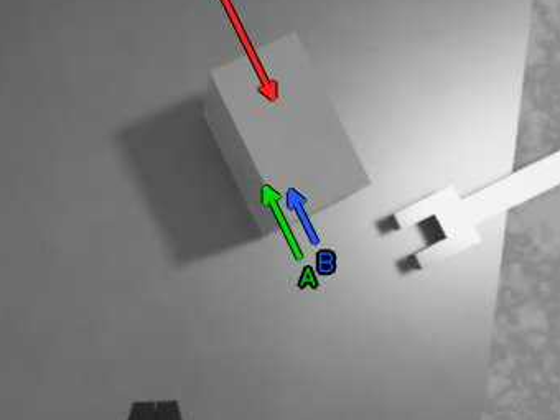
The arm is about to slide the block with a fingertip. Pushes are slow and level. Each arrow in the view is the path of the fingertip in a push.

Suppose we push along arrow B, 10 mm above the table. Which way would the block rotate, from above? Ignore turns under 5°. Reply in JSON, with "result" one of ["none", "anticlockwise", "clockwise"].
{"result": "none"}
